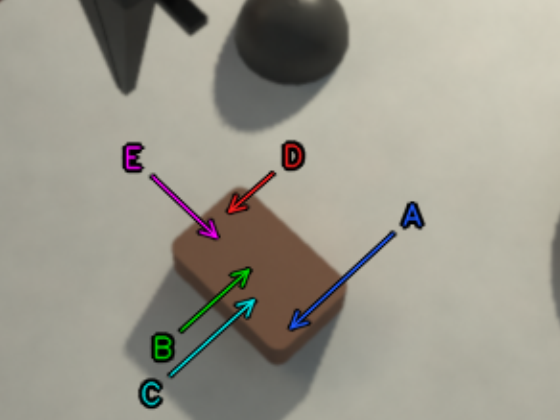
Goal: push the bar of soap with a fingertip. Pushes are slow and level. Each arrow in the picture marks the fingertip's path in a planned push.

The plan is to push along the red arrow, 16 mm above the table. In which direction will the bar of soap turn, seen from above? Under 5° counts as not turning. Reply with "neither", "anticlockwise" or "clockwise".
anticlockwise
